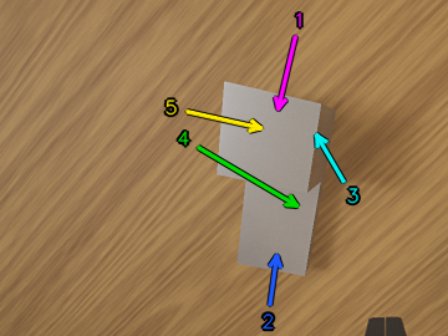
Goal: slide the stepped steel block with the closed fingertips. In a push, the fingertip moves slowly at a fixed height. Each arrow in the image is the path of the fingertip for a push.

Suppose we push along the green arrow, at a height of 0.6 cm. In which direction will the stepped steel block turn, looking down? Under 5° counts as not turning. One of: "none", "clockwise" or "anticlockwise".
anticlockwise
